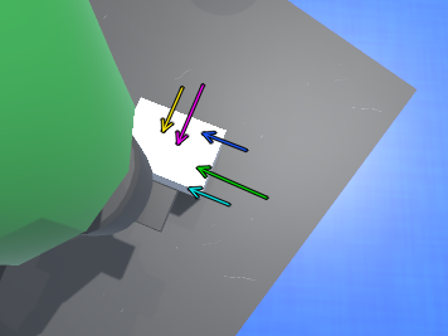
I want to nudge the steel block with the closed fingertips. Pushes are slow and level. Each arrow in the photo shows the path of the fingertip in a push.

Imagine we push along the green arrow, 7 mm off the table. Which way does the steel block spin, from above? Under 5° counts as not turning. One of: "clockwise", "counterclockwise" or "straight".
straight
